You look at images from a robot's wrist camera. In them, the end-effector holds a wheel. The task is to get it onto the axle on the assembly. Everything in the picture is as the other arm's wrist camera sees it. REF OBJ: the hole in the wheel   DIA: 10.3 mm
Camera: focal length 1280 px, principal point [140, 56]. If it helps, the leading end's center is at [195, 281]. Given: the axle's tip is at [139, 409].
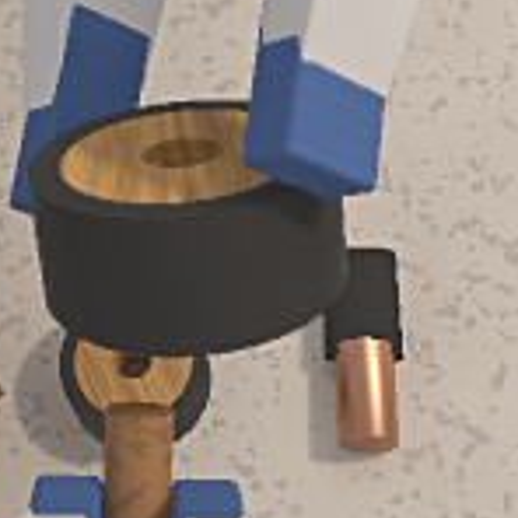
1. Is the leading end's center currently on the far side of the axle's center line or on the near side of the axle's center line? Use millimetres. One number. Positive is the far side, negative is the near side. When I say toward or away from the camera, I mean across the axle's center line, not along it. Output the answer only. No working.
5.7

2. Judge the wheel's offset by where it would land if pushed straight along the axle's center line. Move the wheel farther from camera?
No

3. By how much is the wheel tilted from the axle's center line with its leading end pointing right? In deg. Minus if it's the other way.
7

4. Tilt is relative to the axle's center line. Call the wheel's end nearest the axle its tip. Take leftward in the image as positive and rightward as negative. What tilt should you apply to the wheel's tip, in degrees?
7°

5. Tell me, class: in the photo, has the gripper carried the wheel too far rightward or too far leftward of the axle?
It has carried it too far rightward.

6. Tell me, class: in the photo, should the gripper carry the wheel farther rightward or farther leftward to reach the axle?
It should carry it farther leftward.

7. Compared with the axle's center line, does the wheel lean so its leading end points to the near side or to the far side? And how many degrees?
20 degrees to the far side

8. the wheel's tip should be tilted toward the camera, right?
yes
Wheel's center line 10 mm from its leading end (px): [188, 212]
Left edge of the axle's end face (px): [105, 408]
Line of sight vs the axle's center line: 77 degrees
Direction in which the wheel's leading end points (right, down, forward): [0.11, 0.95, 0.29]
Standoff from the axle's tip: 15.6 mm
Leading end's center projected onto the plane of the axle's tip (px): [192, 401]
